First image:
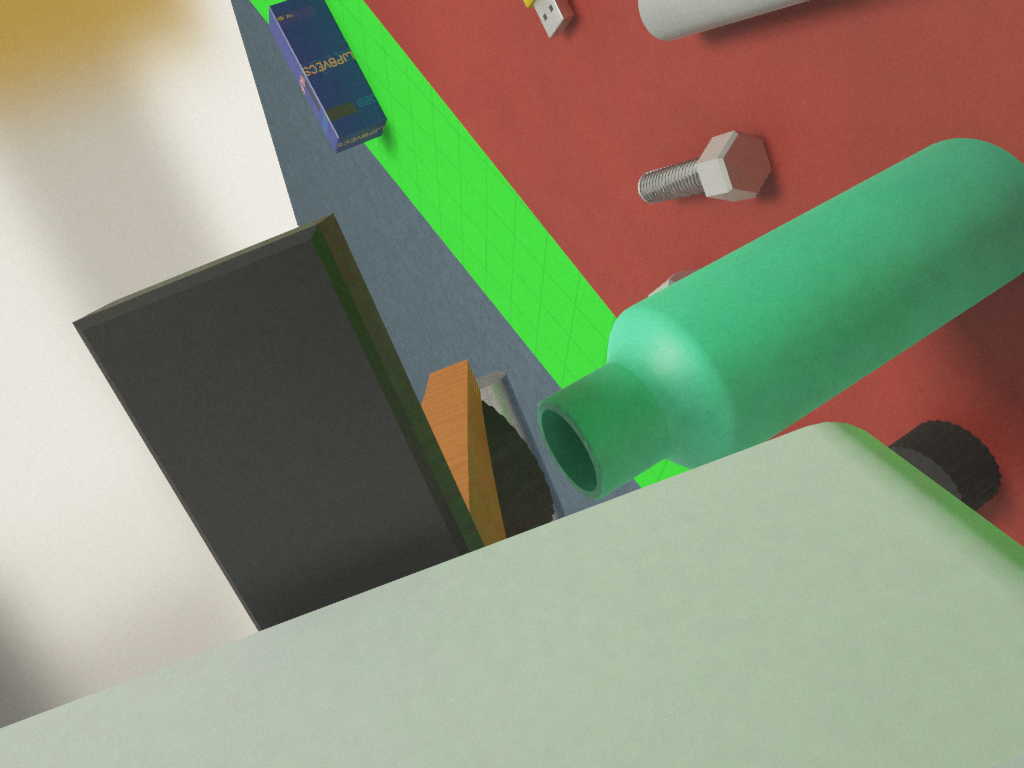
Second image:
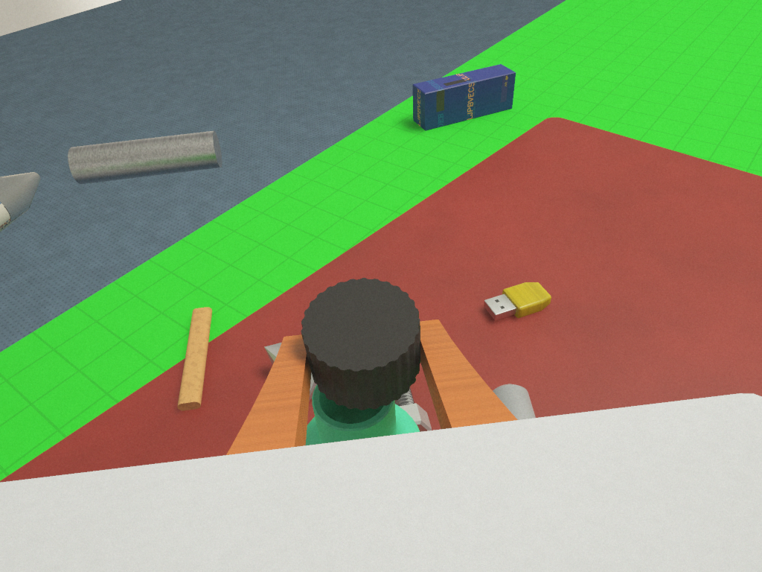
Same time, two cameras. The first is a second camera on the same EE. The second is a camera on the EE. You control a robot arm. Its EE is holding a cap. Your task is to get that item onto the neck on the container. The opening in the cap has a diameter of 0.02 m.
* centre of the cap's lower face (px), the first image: [506, 462]
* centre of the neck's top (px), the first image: [568, 450]
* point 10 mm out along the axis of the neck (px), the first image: [518, 480]
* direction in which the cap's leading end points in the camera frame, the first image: [0.78, -0.48, 0.40]
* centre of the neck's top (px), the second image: [352, 395]
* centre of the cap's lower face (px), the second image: [365, 361]
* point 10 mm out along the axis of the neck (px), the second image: [348, 366]
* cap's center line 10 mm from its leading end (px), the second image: [362, 333]
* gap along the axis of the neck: 0.0106 m
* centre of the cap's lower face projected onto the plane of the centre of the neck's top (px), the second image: [369, 392]
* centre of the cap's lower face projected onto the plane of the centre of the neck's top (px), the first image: [559, 431]
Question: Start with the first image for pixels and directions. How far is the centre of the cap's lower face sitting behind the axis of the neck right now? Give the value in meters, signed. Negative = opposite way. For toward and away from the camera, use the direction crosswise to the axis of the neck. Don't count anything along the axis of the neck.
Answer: -0.0014
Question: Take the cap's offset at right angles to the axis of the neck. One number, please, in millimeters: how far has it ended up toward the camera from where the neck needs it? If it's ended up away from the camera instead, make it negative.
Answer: +1.4 mm
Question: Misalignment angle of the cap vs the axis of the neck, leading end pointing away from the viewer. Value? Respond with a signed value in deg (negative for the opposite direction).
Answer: +5
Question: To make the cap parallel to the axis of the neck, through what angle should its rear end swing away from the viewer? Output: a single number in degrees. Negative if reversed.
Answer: +5
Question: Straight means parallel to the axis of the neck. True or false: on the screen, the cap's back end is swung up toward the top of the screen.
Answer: False
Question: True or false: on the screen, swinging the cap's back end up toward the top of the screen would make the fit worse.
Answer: False
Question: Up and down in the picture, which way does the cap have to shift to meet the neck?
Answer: Down
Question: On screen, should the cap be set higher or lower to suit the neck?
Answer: lower
